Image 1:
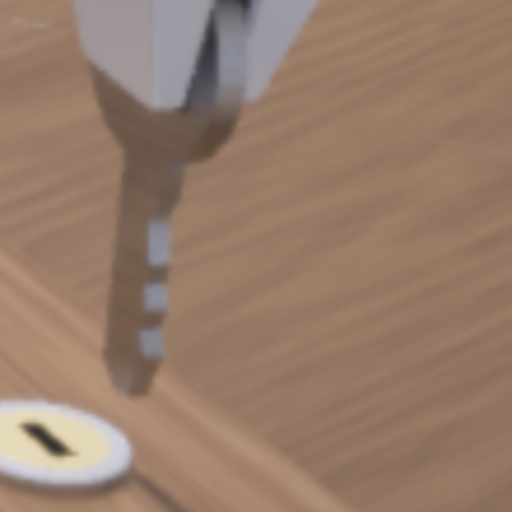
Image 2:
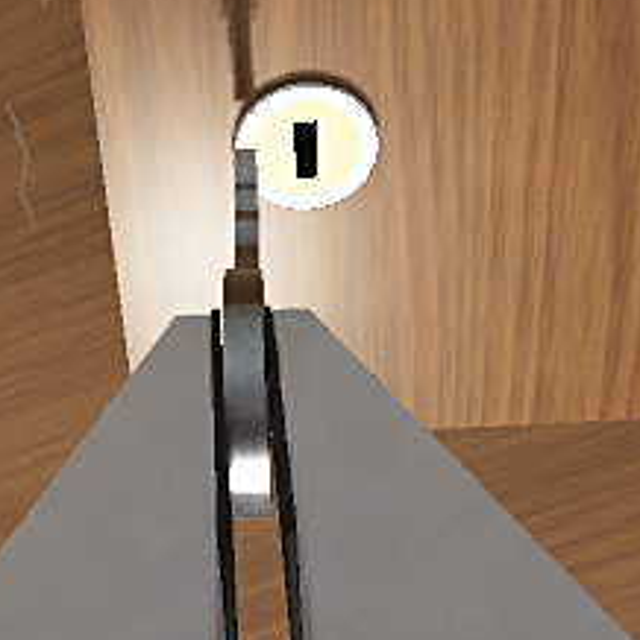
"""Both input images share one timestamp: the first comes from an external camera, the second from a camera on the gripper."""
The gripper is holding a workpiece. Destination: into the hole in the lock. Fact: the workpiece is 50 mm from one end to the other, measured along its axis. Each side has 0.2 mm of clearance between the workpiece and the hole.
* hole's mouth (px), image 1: (46, 439)
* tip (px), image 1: (130, 393)
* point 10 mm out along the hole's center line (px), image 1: (57, 357)
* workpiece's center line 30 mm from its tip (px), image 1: (159, 128)
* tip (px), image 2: (246, 156)
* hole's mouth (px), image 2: (306, 149)
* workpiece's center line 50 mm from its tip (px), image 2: (249, 491)
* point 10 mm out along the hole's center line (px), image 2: (313, 190)
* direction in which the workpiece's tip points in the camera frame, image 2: [0.06, -0.62, 0.79]
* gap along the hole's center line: 6.4 mm
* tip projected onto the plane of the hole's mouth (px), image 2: (244, 132)
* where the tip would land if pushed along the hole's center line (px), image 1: (123, 445)
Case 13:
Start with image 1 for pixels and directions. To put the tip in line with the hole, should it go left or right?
left
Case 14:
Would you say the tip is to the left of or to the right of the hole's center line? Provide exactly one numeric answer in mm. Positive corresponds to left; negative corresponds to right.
-8.3
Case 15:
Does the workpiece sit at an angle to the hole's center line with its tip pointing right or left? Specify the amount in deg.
right, 2°
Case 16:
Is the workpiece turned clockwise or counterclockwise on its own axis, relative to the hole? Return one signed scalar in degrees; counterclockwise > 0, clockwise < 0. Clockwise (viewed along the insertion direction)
0
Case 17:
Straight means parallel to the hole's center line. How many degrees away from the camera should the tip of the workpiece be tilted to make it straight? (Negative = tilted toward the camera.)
7°
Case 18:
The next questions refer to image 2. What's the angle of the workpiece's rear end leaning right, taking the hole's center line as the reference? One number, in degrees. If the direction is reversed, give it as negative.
-3
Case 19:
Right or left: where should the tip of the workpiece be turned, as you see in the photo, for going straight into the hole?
left
